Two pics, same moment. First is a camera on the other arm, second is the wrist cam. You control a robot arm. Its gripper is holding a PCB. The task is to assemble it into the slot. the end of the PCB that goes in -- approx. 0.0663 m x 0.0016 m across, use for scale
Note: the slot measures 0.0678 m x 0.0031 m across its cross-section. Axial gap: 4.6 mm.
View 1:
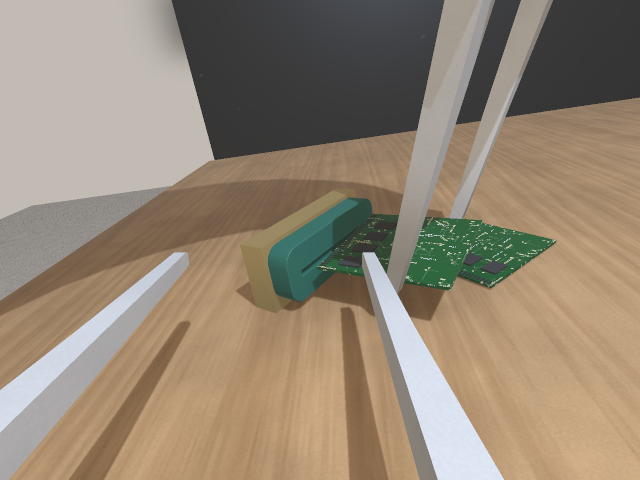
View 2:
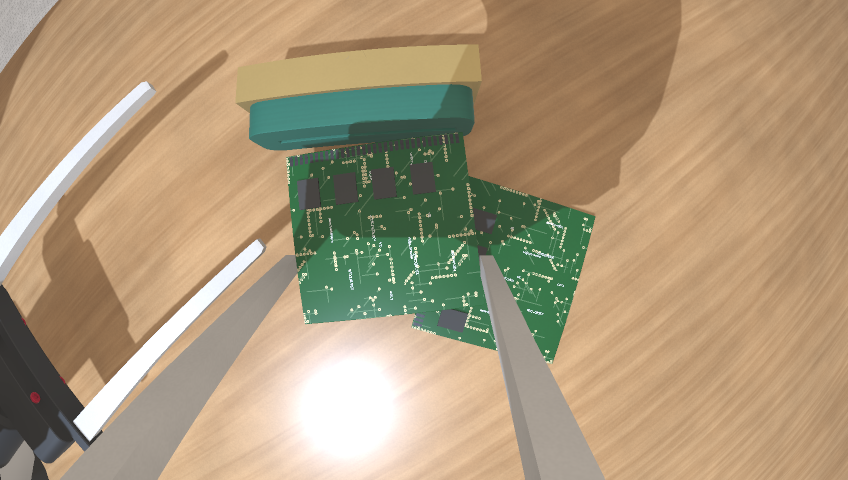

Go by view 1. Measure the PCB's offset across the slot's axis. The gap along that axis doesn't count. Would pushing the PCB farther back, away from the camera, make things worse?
Yes
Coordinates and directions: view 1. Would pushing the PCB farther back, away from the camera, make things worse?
Yes
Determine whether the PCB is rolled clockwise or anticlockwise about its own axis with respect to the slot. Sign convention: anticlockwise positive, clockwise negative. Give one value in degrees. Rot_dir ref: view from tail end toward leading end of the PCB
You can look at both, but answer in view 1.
1
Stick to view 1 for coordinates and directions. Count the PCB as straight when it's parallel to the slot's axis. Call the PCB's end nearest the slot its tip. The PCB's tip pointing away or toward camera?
toward
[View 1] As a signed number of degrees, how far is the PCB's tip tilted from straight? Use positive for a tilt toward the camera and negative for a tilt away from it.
+3°
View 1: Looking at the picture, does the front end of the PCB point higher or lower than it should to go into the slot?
lower
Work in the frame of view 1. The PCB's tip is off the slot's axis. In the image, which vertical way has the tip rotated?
Down
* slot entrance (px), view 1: (339, 244)
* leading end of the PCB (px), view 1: (348, 238)
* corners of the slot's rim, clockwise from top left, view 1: (301, 270), (368, 219), (368, 223), (302, 276)
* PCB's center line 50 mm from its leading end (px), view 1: (440, 247)
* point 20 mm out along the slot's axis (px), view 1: (371, 249)
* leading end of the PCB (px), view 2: (372, 143)
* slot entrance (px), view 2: (365, 134)
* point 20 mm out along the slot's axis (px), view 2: (367, 186)
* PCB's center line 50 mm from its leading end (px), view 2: (387, 280)
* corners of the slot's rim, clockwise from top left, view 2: (278, 141), (456, 127), (455, 130), (281, 143)
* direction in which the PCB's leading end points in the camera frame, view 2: [-0.12, -0.99, 0.00]
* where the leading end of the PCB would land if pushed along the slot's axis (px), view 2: (371, 131)
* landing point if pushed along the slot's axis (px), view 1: (341, 237)
